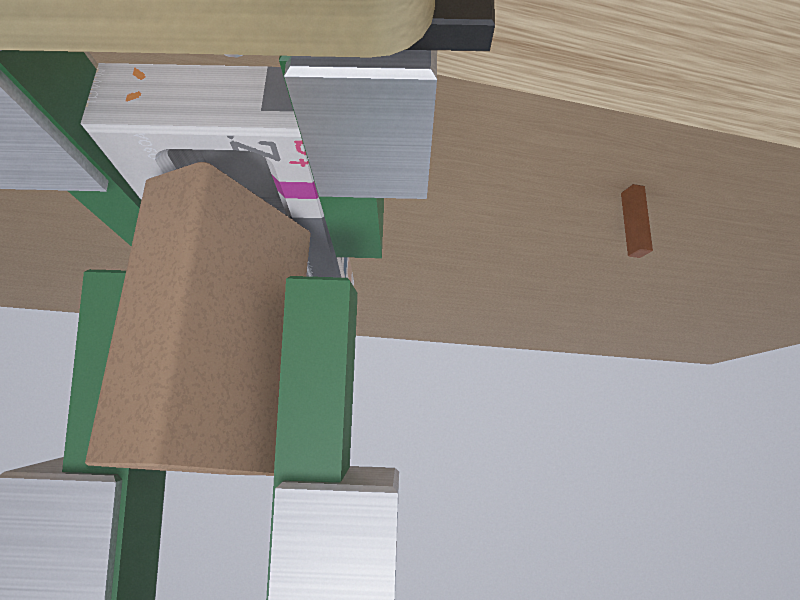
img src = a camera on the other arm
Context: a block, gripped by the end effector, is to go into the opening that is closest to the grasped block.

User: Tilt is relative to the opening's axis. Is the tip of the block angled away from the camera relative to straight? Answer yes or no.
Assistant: no
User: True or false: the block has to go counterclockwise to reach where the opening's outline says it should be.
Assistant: False.
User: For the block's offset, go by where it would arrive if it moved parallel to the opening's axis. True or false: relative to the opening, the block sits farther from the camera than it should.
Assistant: False
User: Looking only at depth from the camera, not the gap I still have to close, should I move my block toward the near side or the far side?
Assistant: Toward the far side.
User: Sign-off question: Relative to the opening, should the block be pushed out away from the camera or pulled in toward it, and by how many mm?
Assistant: Out away from the camera, 4.6 mm
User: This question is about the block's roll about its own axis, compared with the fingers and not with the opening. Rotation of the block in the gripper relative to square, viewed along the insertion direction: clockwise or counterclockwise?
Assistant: Counterclockwise
